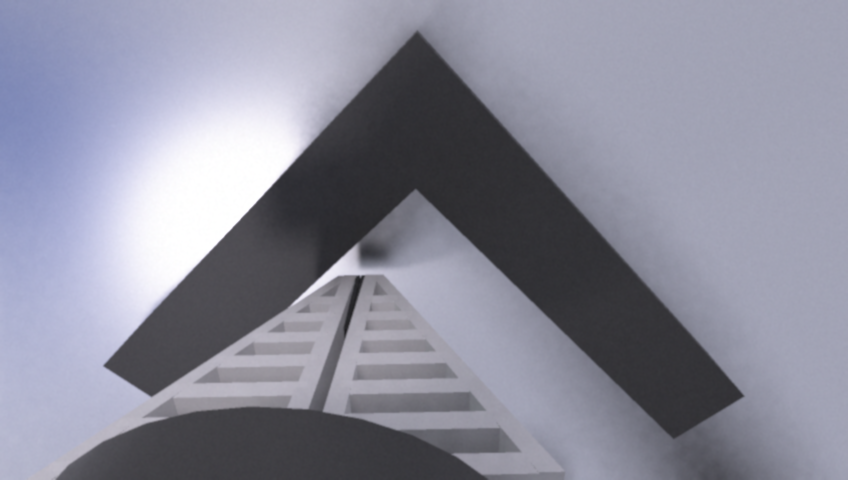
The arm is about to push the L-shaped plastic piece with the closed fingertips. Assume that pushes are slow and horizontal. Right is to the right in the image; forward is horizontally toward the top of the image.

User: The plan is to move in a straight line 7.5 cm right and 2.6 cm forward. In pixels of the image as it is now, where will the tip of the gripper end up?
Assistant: [648, 196]

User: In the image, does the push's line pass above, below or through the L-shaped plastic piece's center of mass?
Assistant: Through it

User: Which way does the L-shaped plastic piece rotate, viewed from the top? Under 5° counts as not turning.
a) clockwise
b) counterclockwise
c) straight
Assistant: c

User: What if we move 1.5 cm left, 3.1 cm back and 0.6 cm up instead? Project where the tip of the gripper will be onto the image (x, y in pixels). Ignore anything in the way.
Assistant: [314, 387]
